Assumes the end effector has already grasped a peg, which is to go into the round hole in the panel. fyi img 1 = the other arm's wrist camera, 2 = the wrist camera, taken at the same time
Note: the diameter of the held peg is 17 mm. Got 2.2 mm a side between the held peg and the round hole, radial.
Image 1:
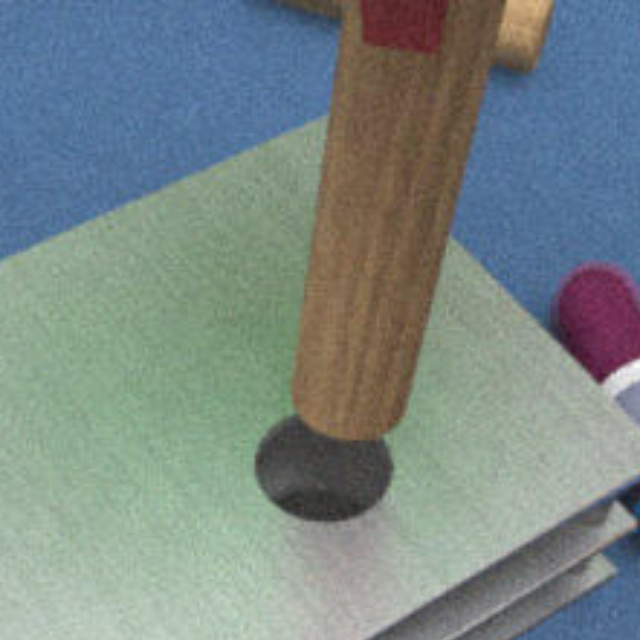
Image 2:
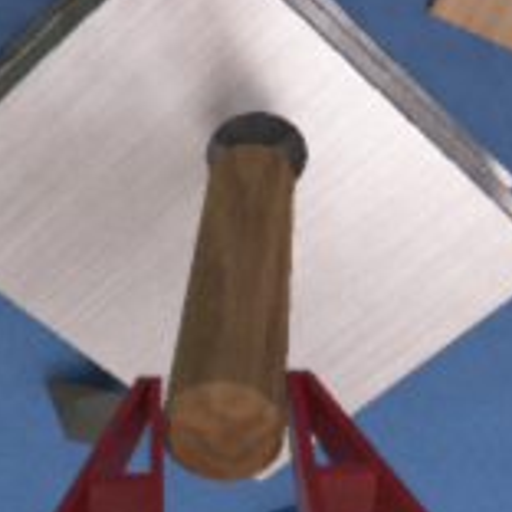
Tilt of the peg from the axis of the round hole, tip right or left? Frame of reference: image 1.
Left

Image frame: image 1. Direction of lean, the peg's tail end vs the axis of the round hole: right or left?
Right

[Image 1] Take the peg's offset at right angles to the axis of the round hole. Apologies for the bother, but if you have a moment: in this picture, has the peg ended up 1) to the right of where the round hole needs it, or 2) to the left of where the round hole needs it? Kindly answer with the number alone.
1

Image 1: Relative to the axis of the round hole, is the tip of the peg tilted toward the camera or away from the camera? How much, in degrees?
Toward, 6.1°

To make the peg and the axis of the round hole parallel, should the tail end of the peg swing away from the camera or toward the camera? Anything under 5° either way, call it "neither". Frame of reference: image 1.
Toward
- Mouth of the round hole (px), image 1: (323, 464)
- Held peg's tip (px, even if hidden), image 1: (347, 404)
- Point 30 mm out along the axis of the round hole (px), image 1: (333, 326)
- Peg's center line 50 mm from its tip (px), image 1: (409, 83)
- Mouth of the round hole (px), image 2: (256, 156)
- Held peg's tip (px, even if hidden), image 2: (251, 179)
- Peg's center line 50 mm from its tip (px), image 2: (233, 334)
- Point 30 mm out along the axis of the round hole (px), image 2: (266, 241)
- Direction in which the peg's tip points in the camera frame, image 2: [0.07, -0.38, 0.92]
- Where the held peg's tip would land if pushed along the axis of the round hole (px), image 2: (248, 145)
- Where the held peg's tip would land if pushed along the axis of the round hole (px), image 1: (342, 458)

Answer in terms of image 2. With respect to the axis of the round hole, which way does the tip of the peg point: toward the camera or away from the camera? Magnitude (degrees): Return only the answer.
Away, 4.3°

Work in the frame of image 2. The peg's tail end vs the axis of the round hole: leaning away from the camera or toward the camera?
Toward
